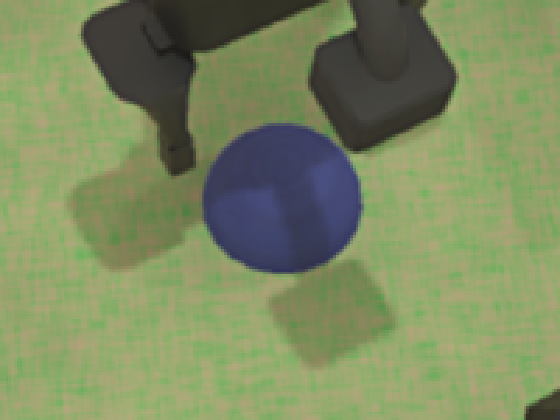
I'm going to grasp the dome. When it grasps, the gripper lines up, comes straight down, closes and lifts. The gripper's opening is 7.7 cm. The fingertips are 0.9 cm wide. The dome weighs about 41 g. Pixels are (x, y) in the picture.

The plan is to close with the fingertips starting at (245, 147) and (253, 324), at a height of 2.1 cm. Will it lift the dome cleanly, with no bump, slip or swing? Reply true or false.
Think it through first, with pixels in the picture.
Way in: a finger hits the dome at (257, 138).
Answer: false
